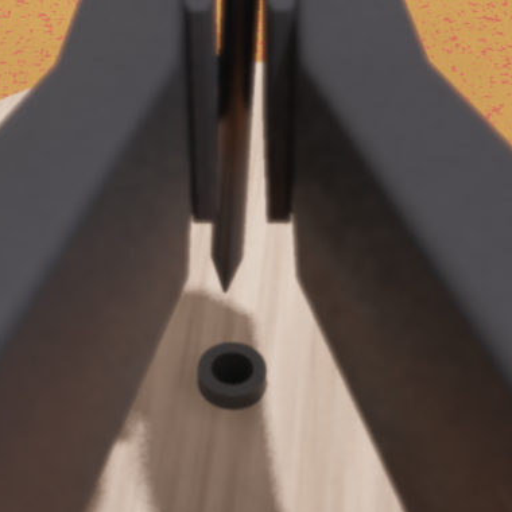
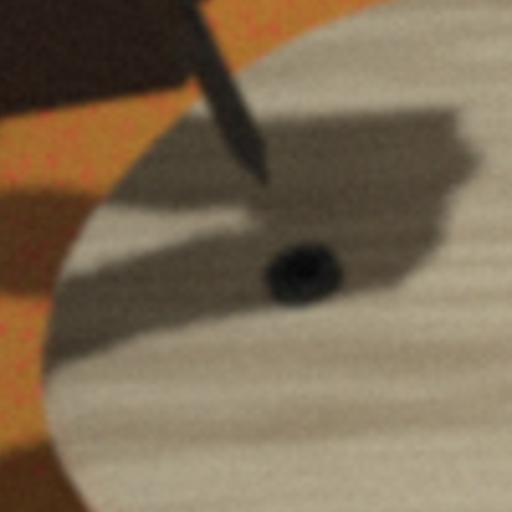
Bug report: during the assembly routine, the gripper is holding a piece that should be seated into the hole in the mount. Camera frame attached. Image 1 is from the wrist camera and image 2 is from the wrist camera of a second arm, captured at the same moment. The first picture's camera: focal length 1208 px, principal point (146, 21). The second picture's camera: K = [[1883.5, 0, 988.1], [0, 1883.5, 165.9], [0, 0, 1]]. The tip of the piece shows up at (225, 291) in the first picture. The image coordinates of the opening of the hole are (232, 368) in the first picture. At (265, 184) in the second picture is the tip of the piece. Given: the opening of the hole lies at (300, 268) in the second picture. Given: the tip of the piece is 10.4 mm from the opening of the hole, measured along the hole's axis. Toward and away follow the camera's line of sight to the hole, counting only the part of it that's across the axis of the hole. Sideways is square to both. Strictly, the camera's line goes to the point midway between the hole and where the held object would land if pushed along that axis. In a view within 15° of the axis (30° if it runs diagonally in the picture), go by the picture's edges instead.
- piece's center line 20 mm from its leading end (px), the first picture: (234, 120)
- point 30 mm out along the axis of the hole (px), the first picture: (231, 123)
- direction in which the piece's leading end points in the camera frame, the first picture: [0.00, 0.84, 0.54]
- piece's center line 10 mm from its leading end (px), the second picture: (227, 105)
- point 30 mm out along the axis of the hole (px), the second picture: (187, 21)
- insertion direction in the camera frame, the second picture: [0.06, 0.72, 0.69]
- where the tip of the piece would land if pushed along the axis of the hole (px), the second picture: (301, 263)
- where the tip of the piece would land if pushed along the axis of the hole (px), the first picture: (225, 368)
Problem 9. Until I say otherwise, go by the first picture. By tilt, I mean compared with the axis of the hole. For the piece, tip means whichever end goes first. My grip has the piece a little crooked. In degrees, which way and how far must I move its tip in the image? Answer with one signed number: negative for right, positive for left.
-2.4°
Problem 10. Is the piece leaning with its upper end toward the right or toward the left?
Its upper end is leaning toward the right.
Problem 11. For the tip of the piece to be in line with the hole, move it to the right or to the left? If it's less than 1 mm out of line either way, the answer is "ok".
ok
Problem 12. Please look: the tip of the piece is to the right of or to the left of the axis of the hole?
left
